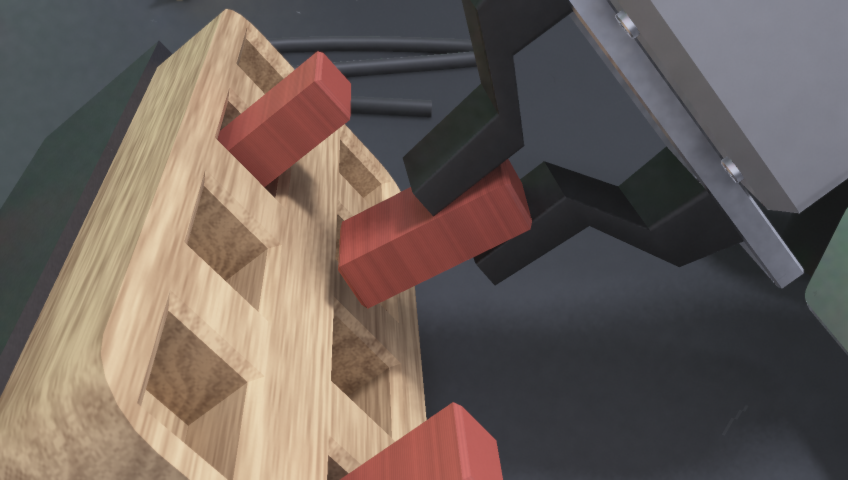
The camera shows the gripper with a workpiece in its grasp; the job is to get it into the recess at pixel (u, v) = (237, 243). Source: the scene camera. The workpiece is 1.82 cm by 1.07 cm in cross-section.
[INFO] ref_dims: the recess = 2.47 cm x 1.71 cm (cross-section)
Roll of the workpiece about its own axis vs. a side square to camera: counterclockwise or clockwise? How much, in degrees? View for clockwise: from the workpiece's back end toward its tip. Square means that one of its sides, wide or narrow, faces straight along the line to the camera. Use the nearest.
26° counterclockwise

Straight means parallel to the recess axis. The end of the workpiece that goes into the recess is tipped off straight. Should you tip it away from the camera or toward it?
away

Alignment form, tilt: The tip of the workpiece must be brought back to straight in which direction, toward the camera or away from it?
The tip must be brought back 3° away from the camera.

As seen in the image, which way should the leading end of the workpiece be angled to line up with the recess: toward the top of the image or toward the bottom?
bottom

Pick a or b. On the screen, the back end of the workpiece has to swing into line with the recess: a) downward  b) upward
b

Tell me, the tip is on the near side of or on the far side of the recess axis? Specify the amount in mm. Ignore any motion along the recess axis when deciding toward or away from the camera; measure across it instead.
25 mm to the far side

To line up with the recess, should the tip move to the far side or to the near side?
Near side
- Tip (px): (350, 266)
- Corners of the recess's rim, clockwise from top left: (211, 180), (274, 243), (265, 312), (193, 244)
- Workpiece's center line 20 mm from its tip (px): (440, 221)
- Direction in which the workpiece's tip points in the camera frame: [-0.88, 0.44, 0.19]
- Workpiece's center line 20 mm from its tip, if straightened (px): (429, 207)
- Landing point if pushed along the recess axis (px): (329, 282)
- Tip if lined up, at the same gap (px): (260, 225)
